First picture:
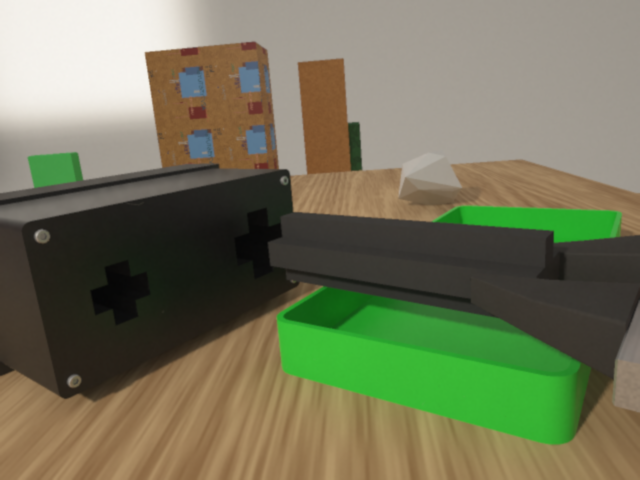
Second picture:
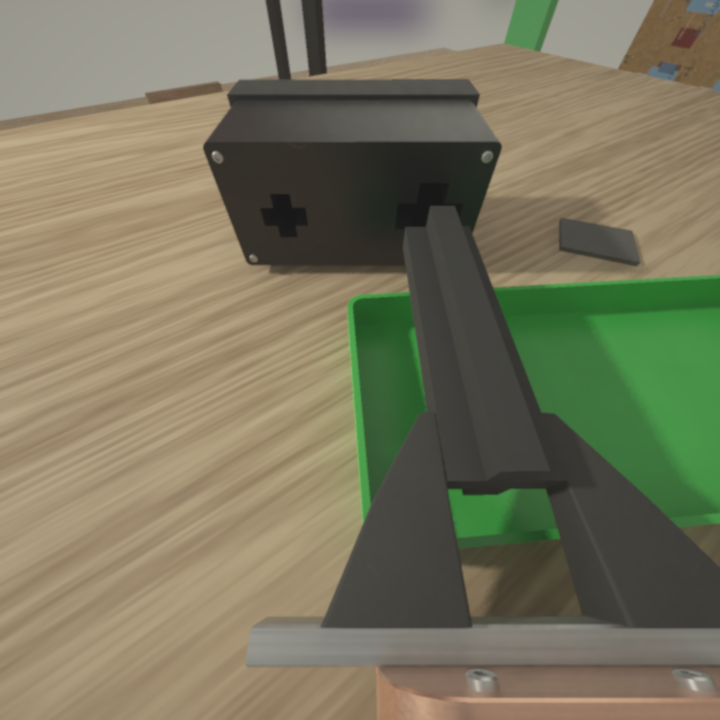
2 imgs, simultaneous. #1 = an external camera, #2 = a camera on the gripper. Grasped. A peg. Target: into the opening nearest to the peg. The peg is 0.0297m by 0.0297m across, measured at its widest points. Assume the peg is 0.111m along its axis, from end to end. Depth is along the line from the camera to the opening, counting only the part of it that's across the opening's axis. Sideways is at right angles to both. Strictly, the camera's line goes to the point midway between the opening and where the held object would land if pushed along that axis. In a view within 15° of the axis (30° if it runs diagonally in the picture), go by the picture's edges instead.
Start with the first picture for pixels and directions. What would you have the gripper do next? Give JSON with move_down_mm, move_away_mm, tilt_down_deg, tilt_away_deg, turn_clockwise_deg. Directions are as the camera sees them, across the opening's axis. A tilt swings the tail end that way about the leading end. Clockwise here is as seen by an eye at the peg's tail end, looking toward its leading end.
{"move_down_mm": 0.8, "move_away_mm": -0.6, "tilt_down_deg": 0, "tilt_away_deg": 0, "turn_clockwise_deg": 0}

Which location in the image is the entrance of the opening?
(260, 243)

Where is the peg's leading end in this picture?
(291, 245)

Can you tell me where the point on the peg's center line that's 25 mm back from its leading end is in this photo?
(335, 251)

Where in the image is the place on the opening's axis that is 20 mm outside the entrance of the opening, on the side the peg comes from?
(292, 247)

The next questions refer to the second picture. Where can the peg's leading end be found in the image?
(435, 237)

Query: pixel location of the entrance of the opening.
(427, 216)

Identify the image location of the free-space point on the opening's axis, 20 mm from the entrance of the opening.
(433, 239)

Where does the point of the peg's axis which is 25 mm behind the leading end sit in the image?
(444, 271)

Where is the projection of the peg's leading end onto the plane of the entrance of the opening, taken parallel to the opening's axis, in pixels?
(429, 215)

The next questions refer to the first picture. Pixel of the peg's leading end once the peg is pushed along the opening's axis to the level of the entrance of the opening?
(261, 241)
